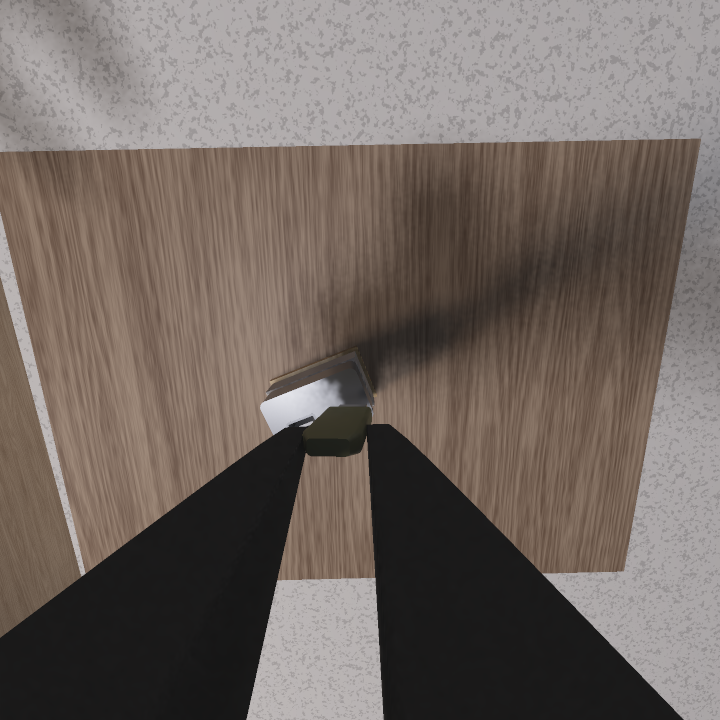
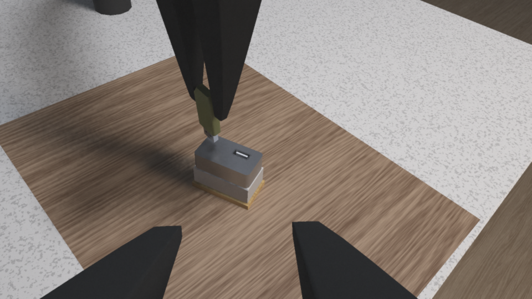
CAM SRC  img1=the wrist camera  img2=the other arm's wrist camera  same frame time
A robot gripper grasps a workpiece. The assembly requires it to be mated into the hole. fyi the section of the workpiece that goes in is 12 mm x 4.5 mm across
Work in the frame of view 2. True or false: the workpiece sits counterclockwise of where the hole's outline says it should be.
False.
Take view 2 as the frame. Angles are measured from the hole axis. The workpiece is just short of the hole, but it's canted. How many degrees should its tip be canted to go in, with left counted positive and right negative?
+3°
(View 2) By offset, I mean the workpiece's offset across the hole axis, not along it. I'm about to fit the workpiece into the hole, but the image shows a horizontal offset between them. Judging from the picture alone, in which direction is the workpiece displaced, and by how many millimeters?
Left, 22.8 mm.
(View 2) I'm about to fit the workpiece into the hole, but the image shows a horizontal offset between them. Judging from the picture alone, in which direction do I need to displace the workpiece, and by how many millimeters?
Right, 22.8 mm.
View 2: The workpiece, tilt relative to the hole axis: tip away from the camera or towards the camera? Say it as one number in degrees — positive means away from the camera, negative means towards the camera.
11
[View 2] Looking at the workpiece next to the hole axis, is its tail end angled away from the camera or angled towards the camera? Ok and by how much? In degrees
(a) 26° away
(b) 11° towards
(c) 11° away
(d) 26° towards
b
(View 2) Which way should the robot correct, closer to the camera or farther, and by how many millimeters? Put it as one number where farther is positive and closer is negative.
-12.2 mm
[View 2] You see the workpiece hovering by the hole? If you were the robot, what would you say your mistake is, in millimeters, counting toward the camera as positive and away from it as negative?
-12.2 mm
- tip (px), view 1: (353,409)
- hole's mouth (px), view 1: (302,424)
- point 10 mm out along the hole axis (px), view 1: (299,434)
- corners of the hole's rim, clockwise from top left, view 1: (288,425), (312,415), (317,424), (292,434)
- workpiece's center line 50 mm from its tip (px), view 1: (329,444)
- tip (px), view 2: (211,136)
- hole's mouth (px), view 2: (241,154)
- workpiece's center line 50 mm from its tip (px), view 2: (205,93)
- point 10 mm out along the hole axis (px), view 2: (241,145)
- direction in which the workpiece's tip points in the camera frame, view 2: [-0.03, 0.55, 0.84]
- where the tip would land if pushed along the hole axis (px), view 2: (211,143)
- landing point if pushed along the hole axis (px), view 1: (353,403)
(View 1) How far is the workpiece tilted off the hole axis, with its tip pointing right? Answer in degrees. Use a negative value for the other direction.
9
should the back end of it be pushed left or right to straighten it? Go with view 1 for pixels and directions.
right
